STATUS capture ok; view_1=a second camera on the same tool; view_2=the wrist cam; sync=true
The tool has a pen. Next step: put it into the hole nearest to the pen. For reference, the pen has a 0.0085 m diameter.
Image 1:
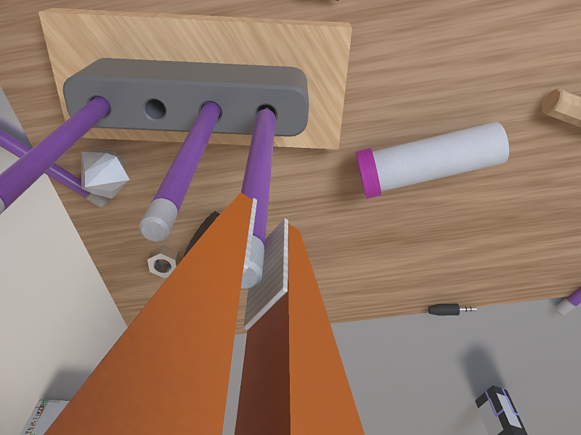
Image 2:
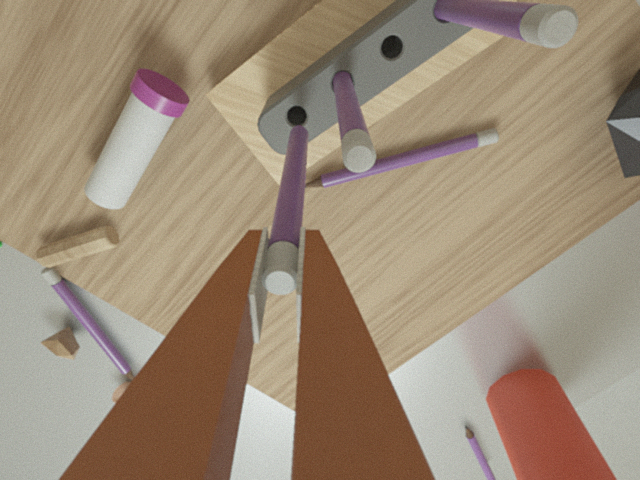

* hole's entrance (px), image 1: [265, 115]
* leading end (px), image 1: [267, 108]
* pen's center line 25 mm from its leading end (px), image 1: [264, 127]
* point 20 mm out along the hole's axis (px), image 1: [263, 131]
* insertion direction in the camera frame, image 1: [0.01, -0.54, 0.84]
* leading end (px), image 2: [300, 125]
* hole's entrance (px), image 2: [296, 116]
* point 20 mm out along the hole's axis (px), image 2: [294, 128]
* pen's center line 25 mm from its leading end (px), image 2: [298, 142]
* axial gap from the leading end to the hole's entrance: 1.9 mm
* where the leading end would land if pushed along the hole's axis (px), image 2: [300, 124]
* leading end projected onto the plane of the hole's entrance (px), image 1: [267, 106]

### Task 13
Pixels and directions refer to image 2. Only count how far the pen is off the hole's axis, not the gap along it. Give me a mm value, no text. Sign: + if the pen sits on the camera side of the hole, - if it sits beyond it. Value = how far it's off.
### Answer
-3.3

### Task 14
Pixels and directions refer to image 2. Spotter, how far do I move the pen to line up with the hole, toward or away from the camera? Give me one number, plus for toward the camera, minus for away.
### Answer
+3.3 mm

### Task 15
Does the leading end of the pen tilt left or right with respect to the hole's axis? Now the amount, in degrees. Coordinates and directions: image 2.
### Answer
0.3° left

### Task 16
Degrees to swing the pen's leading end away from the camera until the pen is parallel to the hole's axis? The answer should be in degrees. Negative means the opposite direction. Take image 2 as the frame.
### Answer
1.0
